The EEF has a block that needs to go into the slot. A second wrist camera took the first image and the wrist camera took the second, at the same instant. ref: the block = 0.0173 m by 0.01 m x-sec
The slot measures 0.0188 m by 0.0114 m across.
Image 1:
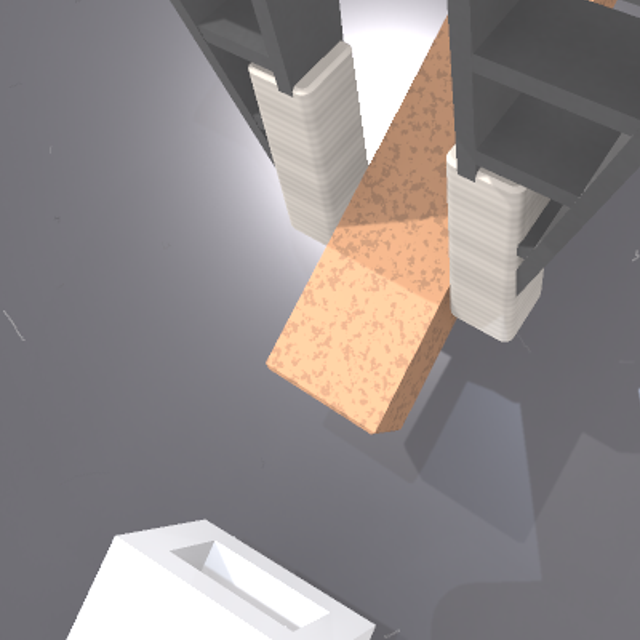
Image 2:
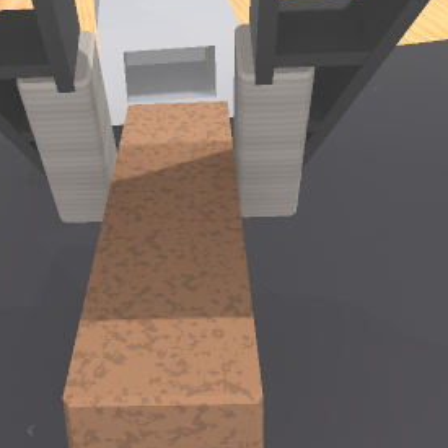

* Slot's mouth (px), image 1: (250, 582)
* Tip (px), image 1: (332, 400)
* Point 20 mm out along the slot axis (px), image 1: (317, 430)
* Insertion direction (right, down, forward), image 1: [-0.40, 0.90, -0.16]
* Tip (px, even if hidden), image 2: (179, 128)
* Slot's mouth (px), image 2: (170, 74)
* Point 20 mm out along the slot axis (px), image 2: (177, 115)
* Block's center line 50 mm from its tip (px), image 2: (171, 297)
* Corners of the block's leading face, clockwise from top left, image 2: (131, 106), (224, 102), (225, 149), (135, 152)
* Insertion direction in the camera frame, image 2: [-0.06, -0.41, 0.91]
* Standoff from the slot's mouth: 24 mm
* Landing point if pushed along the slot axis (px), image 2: (170, 77)
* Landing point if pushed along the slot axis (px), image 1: (253, 581)
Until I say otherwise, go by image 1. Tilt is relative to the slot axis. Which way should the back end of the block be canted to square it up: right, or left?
It should be canted left.
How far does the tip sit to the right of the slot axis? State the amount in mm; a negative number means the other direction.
0
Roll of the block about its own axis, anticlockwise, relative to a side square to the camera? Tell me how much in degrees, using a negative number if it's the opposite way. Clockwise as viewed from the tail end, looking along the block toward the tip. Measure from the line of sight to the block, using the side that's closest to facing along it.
-20
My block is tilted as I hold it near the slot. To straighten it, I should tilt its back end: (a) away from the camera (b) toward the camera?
a
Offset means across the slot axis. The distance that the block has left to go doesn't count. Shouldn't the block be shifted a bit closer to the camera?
Yes
